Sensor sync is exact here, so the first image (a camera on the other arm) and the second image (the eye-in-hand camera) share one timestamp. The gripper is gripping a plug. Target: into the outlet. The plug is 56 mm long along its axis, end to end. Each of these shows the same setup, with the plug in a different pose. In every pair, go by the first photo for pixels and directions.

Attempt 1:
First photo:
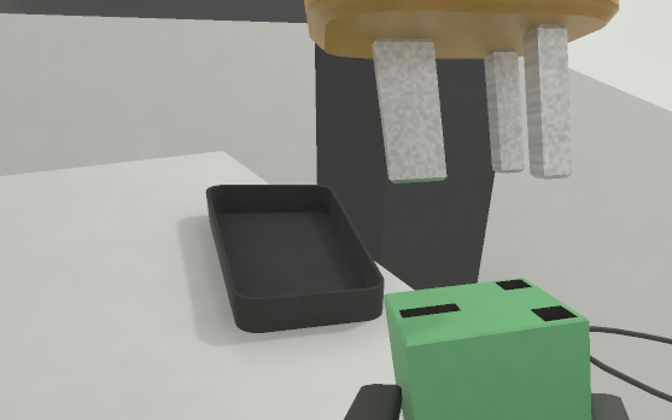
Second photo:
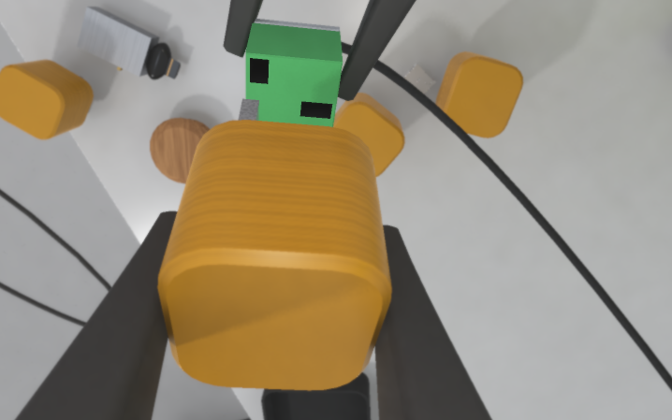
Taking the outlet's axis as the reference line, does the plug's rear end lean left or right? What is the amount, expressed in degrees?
0°
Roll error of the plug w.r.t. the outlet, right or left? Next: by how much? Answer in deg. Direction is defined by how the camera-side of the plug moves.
0°
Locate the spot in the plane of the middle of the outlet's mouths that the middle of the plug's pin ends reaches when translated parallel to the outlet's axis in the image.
[478, 304]

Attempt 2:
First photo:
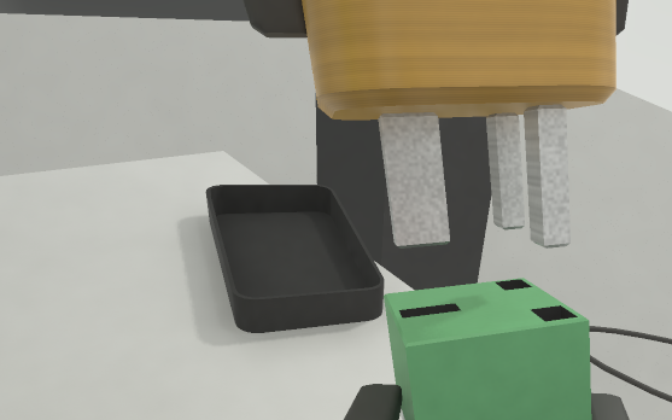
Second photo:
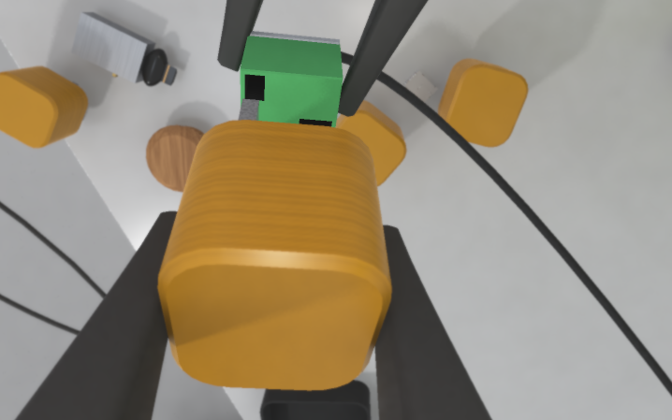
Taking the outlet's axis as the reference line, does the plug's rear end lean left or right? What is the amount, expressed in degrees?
0°
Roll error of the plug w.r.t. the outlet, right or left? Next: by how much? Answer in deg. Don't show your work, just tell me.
0°
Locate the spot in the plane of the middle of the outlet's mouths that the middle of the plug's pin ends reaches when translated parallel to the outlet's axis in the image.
[475, 304]
